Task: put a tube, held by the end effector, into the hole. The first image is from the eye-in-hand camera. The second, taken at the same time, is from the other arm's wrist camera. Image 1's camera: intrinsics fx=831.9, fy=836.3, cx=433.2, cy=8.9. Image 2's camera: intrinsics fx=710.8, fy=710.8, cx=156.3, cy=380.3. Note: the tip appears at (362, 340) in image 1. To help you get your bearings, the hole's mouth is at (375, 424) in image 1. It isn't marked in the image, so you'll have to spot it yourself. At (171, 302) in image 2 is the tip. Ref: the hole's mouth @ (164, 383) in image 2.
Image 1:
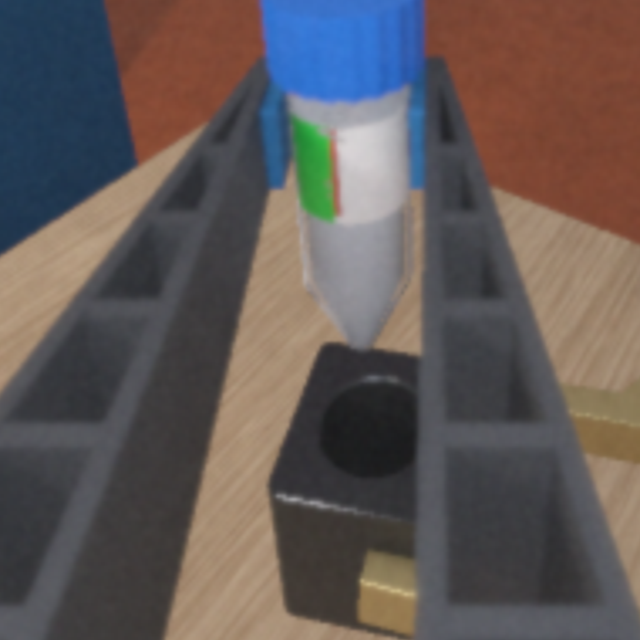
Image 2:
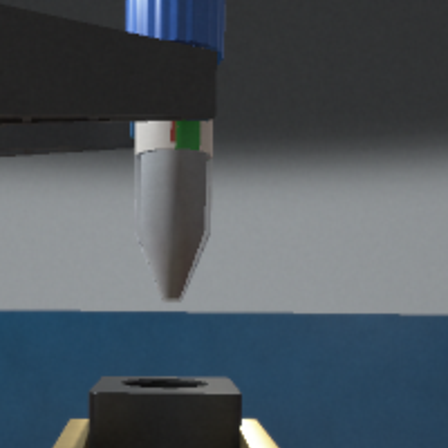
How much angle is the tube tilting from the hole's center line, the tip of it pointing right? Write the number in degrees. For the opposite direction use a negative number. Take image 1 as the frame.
0.0
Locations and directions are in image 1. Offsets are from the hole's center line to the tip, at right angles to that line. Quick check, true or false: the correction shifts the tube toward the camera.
True
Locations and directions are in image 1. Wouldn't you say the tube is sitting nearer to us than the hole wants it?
No
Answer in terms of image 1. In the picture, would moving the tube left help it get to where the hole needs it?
No
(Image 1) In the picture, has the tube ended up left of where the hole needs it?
Yes
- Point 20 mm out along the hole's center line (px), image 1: (371, 347)
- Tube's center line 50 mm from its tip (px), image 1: (349, 103)
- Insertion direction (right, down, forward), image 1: [0.00, 0.89, 0.45]
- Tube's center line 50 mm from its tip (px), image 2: (174, 90)
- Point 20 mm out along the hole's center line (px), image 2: (165, 300)
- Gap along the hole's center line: 19.7 mm
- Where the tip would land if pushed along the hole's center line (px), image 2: (170, 382)
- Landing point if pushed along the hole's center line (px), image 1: (366, 415)
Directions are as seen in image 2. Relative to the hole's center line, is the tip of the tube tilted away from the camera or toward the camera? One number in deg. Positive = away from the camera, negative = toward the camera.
0.0
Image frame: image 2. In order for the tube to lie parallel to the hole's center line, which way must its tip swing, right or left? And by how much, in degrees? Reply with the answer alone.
0.0°
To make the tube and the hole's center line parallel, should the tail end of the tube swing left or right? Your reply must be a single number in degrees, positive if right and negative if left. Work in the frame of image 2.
0.0
